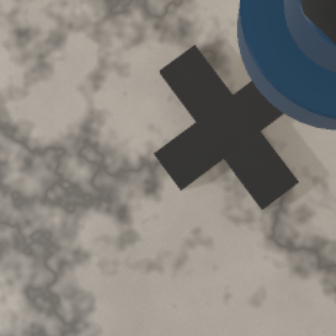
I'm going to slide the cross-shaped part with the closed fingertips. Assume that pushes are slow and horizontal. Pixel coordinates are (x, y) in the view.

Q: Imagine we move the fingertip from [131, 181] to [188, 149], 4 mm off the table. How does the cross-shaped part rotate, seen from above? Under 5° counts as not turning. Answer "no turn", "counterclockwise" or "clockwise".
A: no turn
